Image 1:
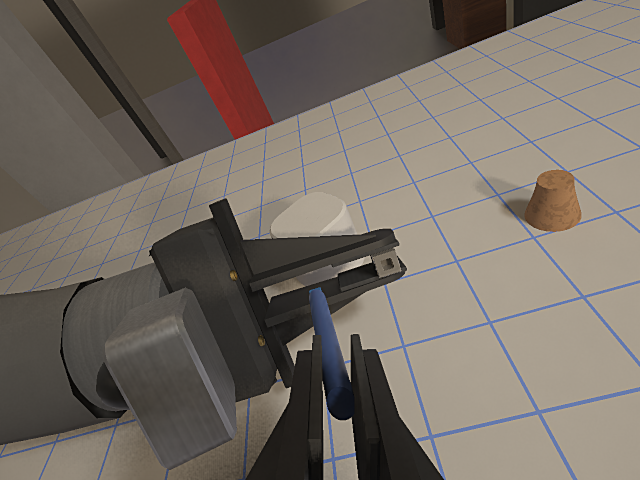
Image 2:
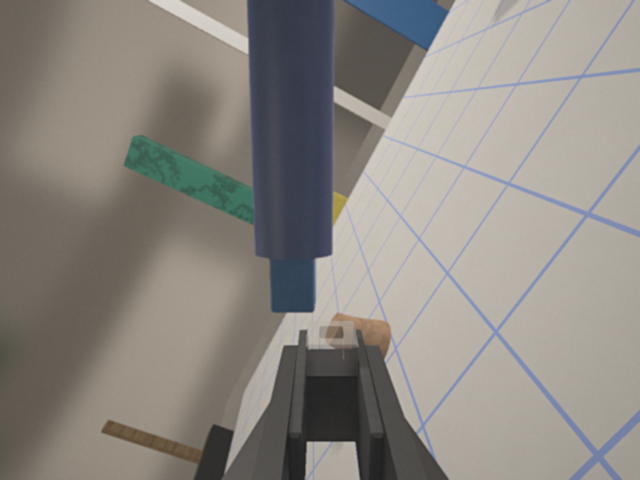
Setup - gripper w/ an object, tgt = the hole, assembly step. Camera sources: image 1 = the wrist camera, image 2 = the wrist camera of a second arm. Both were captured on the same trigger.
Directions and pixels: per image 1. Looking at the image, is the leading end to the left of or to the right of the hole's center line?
Left

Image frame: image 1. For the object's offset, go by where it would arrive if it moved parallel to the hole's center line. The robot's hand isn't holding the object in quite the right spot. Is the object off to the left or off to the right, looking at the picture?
It's off to the left.

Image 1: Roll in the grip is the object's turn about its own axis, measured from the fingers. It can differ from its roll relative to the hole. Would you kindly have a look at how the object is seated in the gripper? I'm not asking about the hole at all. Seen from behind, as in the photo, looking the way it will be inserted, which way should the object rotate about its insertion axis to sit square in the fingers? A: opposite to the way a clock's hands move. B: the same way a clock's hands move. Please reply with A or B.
B

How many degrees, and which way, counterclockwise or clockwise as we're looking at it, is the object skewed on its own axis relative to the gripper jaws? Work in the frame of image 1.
16 degrees counterclockwise

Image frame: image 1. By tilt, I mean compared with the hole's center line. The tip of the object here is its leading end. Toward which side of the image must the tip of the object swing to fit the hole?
Right

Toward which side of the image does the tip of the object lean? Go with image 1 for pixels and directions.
Left

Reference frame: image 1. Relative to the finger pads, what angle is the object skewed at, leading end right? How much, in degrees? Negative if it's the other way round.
-6
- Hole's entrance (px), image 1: (387, 264)
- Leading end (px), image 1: (316, 294)
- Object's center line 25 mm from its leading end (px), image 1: (322, 322)
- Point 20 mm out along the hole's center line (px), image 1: (396, 280)
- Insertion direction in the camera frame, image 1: [0.01, -0.24, 0.97]
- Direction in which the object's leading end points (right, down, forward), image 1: [-0.09, -0.21, 0.97]
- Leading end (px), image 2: (294, 305)
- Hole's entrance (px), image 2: (331, 332)
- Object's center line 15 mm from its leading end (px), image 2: (292, 166)
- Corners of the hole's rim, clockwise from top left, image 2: (319, 326), (342, 326), (344, 338), (319, 338)
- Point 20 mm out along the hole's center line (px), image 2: (332, 240)
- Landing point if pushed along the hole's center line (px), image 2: (297, 459)
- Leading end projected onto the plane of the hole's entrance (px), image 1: (317, 275)

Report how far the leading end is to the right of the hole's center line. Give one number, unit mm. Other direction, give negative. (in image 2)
-5

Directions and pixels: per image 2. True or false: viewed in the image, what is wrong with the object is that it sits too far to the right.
False
